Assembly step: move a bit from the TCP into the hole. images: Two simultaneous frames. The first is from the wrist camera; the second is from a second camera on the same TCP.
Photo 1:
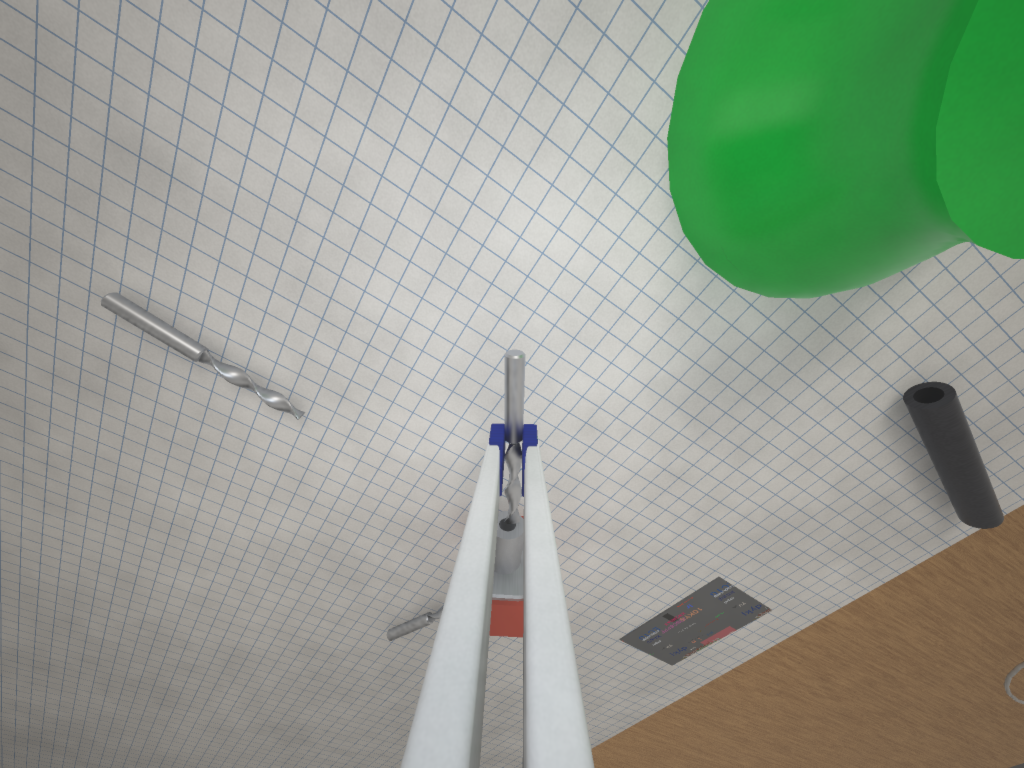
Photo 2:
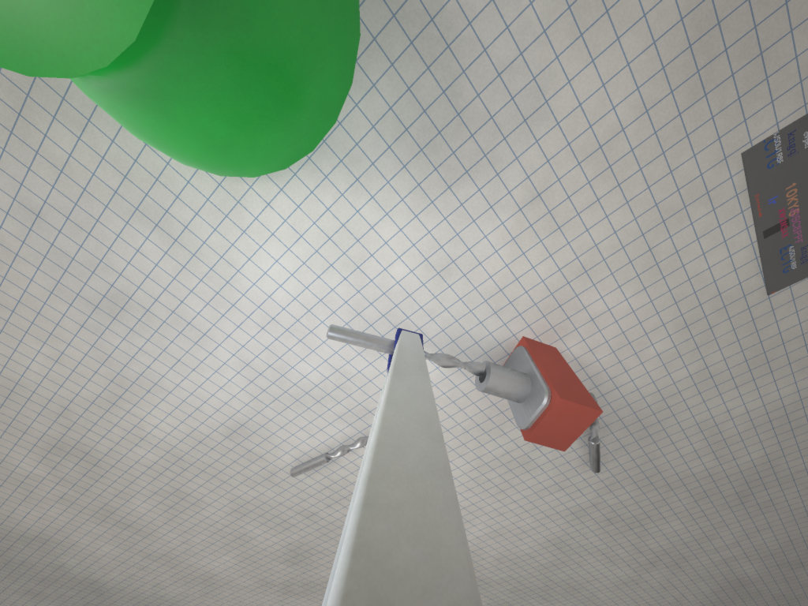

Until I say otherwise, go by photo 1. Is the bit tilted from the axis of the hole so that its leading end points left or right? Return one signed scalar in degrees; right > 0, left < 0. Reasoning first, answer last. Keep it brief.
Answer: Leading end at (512, 521)
50 mm back along its center line: (513, 427)
If it were straight, that would be at (522, 427)
The difference has a component of 8.5 px left
At about 2.62 px/mm, that's 8.5 / 2.62 = 3.2 mm
Its rear end leans asin(3.2 / 50) = 4° that way, so its leading end points right
So: 4
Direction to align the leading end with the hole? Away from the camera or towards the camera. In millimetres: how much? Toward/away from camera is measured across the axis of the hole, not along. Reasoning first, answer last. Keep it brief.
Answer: Photo 1: leading end at (512, 521), hole at (507, 524)
Photo 2: leading end at (483, 370), hole at (482, 375)
Let g be the gap along the axis, d the offset away from photo 1's camera, and s the offset to the right in photo 1
s ≈ 2.0 mm
In photo 1 it looks 1.6 mm out along the axis: 0.67 g + 0.74 d - 0.01 s = 1.6
In photo 2 it looks 0.5 mm out along the axis: 0.9 g + 0.35 d - 0.27 s = 0.5
Solving: g = 0.5 mm, d = 1.8 mm
So: towards, 1.8 mm
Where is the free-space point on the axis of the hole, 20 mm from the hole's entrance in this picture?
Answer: (510, 490)
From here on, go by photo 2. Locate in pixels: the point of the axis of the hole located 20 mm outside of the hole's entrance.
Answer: (447, 364)
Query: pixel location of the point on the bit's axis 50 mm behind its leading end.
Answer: (389, 346)
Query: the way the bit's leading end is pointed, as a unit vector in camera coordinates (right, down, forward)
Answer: [0.96, 0.26, 0.14]
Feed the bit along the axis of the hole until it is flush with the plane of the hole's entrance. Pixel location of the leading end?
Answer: (483, 370)
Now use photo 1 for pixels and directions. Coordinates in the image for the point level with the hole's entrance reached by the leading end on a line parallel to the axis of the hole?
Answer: (512, 521)
